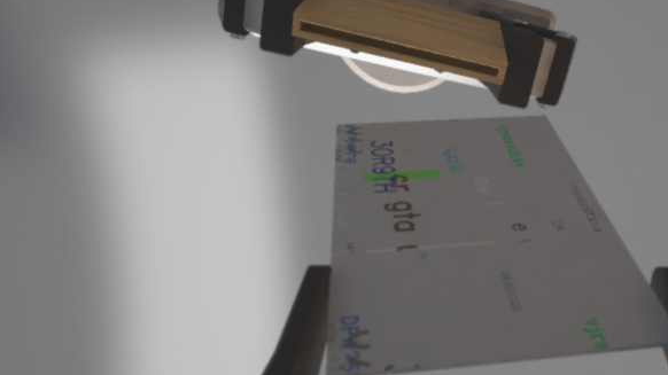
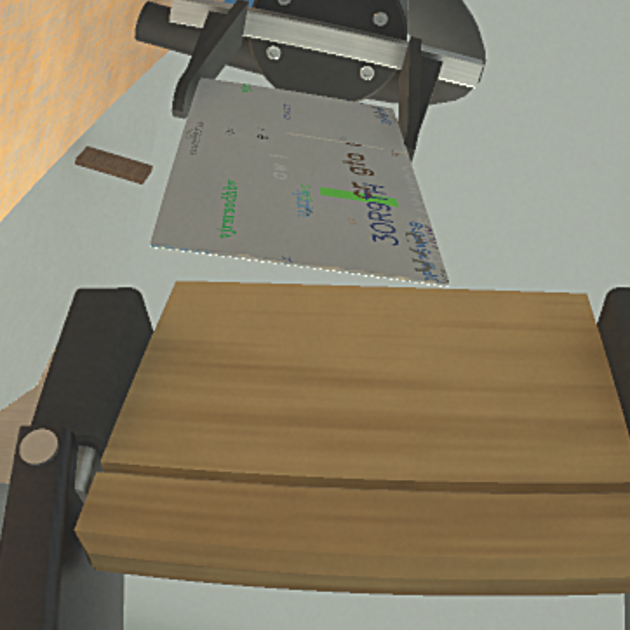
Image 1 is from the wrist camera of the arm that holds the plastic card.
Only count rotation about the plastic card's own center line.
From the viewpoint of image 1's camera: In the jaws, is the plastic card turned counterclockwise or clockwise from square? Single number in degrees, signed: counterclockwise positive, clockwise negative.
0
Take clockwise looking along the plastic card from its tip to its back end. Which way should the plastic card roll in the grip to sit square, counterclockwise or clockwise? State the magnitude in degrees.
0°
